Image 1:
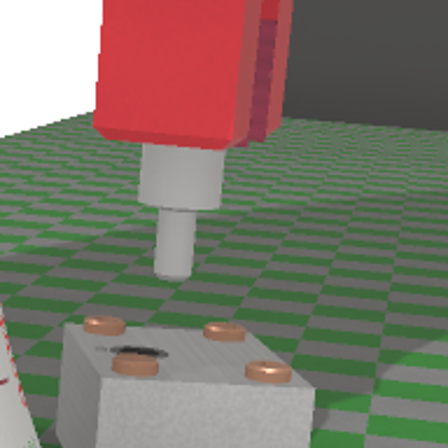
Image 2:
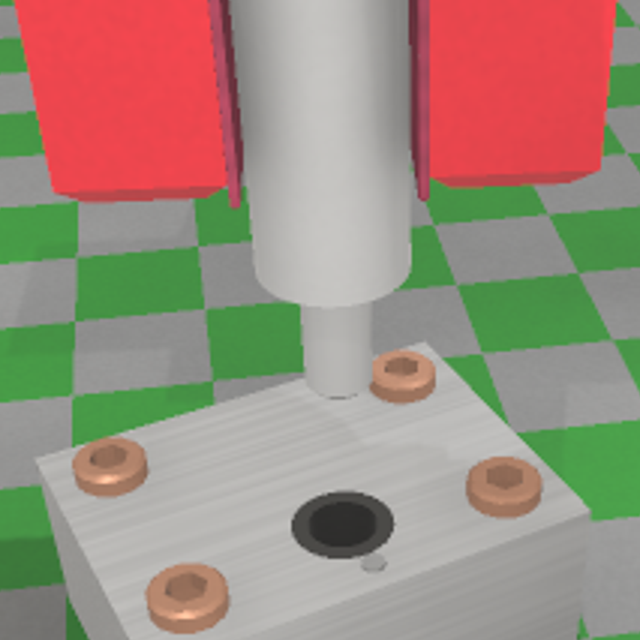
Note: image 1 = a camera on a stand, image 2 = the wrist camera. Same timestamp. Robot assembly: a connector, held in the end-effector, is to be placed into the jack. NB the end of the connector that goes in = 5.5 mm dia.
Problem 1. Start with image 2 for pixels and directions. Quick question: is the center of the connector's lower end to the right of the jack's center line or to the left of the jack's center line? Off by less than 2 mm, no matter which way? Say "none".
none

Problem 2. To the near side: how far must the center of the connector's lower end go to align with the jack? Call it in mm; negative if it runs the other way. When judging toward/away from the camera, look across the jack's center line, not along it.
3.9

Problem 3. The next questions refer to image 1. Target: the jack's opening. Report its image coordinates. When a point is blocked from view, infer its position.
(139, 352)

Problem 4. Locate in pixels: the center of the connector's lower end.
(171, 278)

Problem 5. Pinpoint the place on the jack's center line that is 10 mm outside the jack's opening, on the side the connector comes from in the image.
(145, 285)

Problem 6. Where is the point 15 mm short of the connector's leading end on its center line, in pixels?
(181, 176)

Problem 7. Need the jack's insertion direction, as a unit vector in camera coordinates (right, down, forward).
[-0.07, 0.97, 0.22]

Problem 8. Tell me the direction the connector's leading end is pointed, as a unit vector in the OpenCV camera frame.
[-0.07, 0.97, 0.22]

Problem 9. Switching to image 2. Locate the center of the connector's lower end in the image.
(339, 385)

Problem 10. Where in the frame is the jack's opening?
(342, 524)

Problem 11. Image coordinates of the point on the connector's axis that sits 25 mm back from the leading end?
(323, 85)

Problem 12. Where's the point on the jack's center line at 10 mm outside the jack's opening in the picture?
(337, 430)

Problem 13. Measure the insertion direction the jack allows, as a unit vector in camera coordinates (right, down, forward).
[0.01, 0.74, 0.68]

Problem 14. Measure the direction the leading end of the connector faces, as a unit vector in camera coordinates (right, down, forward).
[0.01, 0.74, 0.68]

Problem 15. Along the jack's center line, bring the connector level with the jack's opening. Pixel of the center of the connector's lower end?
(344, 495)

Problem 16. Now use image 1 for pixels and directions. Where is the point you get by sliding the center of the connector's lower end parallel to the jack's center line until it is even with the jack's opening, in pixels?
(164, 356)
